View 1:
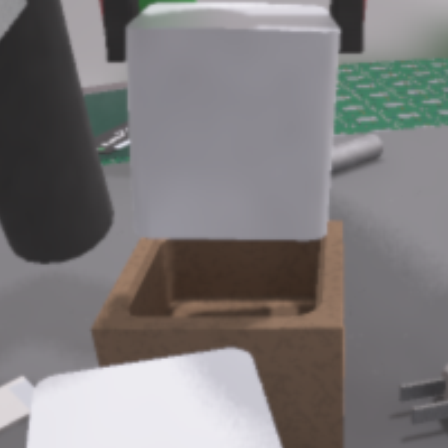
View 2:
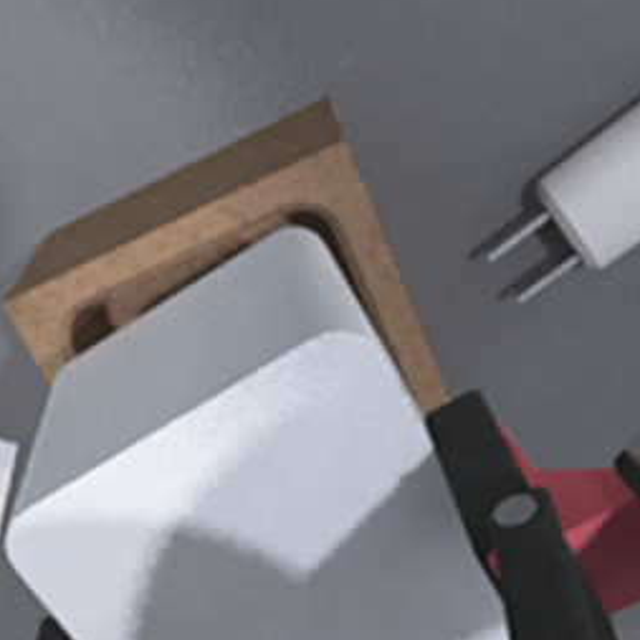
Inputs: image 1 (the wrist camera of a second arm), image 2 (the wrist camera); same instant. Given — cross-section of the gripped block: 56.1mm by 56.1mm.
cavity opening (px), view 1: (229, 267)
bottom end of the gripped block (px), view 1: (232, 201)
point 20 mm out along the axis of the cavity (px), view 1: (224, 211)
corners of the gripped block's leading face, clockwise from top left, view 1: (155, 170), (314, 173), (328, 241), (130, 238)
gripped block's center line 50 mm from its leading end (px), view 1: (234, 44)
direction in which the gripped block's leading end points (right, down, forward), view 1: [-0.05, 0.87, 0.49]
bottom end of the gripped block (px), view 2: (250, 424)
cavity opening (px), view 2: (245, 389)
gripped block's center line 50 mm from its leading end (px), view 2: (269, 555)
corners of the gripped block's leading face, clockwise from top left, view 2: (39, 380), (306, 212), (451, 465), (203, 601)
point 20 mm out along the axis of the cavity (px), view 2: (242, 430)
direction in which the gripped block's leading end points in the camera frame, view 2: [-0.03, -0.46, 0.89]
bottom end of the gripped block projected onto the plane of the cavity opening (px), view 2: (252, 377)
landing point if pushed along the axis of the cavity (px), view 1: (237, 264)
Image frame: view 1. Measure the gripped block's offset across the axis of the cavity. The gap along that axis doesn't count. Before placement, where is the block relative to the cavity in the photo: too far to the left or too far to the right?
It's too far to the right.
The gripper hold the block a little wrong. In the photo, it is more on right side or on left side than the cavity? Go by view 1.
Right side
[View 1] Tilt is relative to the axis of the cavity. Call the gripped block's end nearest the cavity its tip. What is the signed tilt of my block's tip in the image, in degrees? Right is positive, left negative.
-5°
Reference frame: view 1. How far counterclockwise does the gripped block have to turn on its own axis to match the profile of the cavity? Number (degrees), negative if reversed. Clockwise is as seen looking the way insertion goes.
-6
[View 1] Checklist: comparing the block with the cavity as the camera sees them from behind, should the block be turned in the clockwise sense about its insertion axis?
Yes
